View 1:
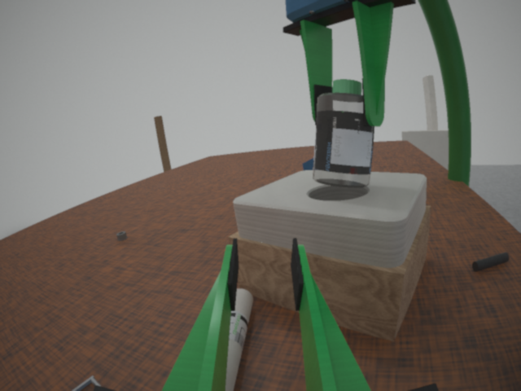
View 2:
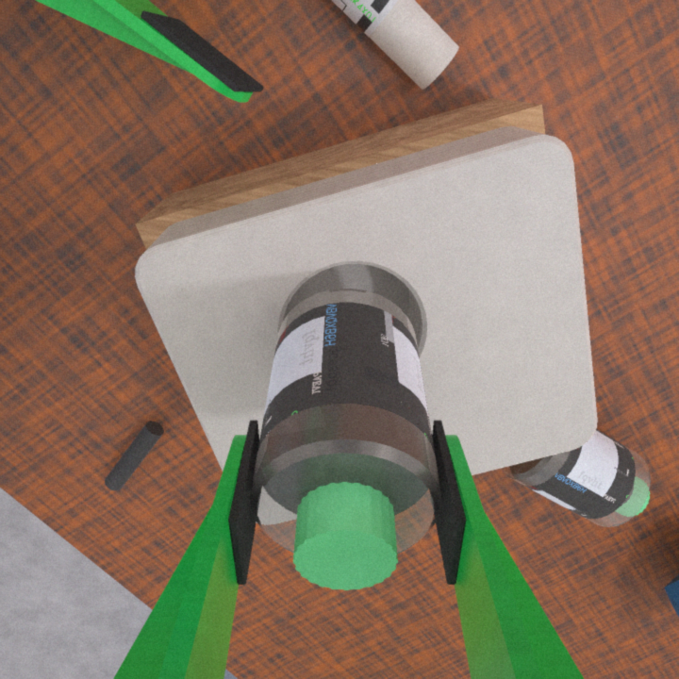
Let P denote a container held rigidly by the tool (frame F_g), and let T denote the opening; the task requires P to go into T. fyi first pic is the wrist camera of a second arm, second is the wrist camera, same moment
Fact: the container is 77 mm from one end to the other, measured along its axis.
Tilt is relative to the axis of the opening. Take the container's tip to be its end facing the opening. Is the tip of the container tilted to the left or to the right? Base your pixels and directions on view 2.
The tip is tilted to the right.
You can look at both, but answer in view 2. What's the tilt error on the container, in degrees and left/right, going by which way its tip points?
5° right
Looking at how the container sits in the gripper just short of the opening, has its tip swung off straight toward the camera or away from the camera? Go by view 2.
Its tip has swung 10° toward the camera.
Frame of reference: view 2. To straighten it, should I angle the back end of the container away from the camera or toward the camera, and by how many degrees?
Toward the camera, 10 degrees
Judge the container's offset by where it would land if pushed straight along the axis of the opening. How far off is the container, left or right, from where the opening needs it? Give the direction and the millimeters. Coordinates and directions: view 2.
3 mm left
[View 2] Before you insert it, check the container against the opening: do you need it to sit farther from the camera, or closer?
Closer
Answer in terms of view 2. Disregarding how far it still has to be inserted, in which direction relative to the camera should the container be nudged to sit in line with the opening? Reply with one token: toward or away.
toward
